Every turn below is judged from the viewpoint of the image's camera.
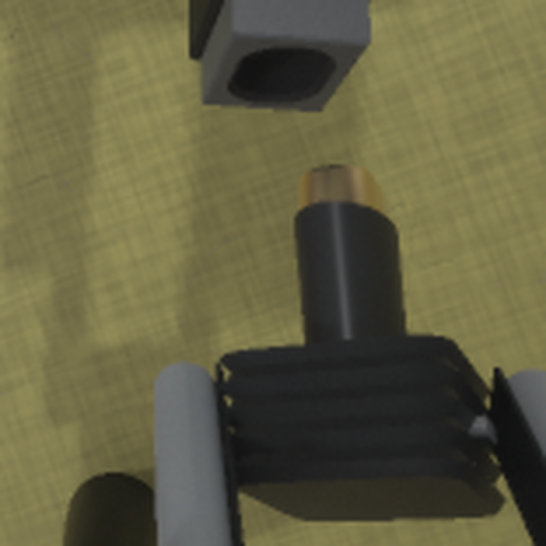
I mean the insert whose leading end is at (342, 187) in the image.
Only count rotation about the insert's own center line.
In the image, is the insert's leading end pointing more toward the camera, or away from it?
Away
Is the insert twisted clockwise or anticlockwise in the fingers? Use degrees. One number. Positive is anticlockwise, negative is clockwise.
24
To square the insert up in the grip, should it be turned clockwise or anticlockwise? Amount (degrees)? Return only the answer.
24° clockwise
